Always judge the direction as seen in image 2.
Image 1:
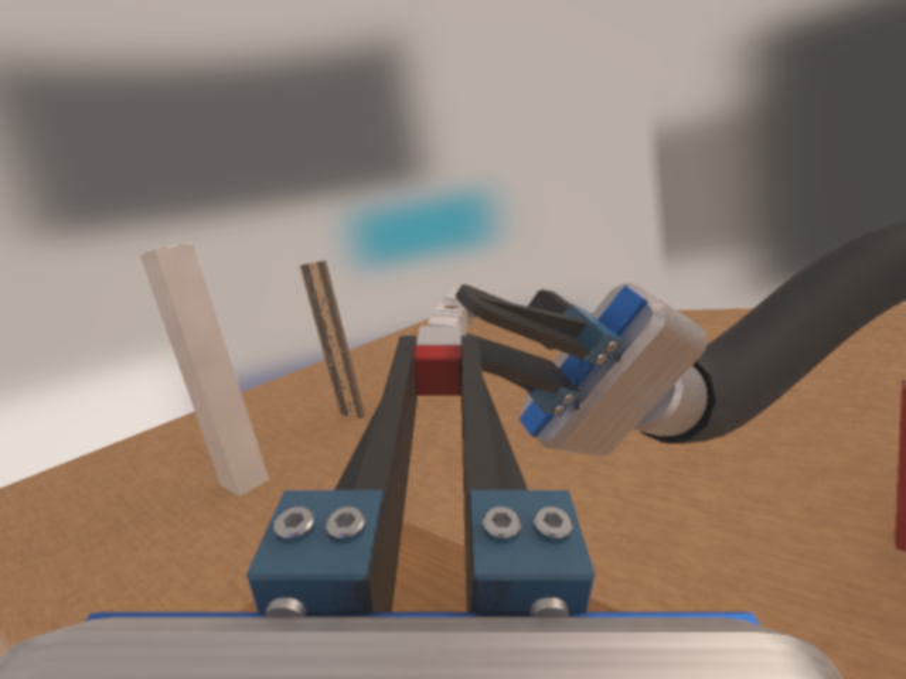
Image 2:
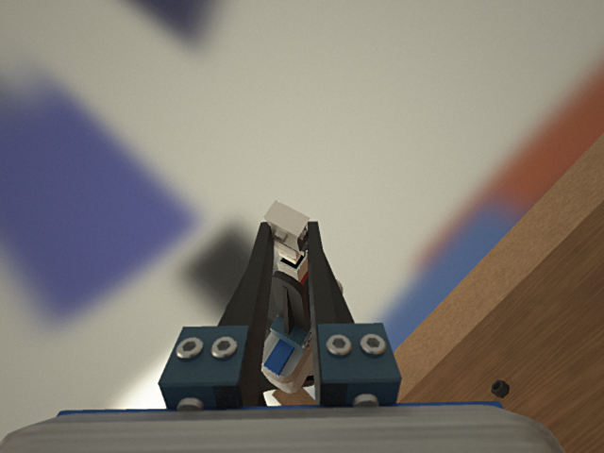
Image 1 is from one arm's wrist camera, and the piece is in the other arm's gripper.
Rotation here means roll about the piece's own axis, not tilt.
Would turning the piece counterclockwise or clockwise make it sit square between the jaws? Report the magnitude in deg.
Counterclockwise, 31°
